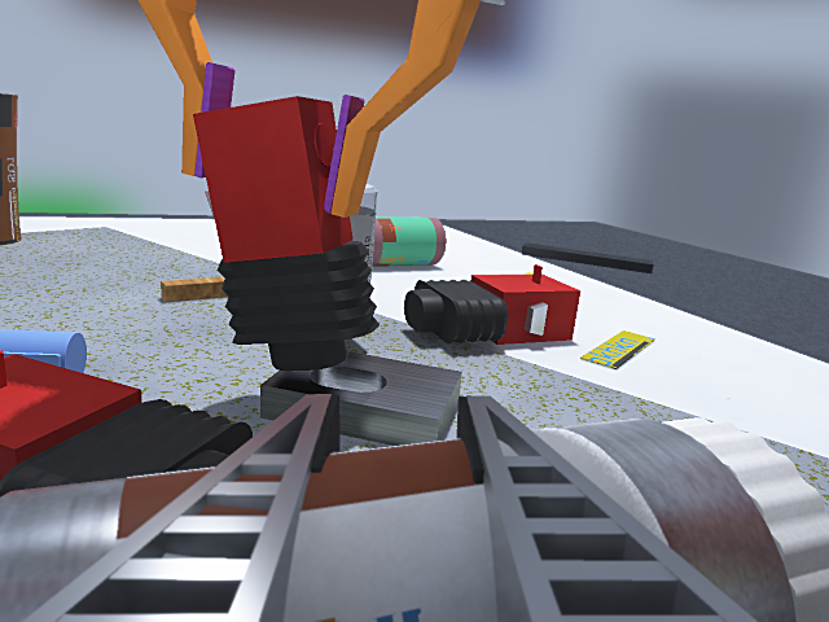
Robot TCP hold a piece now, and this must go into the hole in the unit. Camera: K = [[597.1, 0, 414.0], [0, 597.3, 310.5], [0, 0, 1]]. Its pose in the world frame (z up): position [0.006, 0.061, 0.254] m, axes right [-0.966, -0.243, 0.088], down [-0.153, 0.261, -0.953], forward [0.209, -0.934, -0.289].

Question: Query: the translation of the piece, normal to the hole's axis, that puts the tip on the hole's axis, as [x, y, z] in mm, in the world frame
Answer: [-11.5, -3.5, 0.0]

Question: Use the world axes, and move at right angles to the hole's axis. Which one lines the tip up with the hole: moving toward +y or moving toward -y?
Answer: -y

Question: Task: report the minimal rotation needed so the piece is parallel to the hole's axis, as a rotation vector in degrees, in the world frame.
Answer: [0, -13, 0]

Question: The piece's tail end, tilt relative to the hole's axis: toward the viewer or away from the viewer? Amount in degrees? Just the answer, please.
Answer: Away, 4°

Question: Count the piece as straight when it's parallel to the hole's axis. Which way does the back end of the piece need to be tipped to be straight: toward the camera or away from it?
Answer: The back end needs to be tipped toward the camera.

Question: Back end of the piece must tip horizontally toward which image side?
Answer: Right
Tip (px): [310, 361]
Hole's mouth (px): [348, 378]
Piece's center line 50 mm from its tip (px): [281, 199]
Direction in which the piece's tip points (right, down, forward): [0.13, 0.96, 0.24]
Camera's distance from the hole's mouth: 19.1 cm
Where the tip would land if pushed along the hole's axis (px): [310, 376]
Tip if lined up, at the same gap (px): [349, 364]
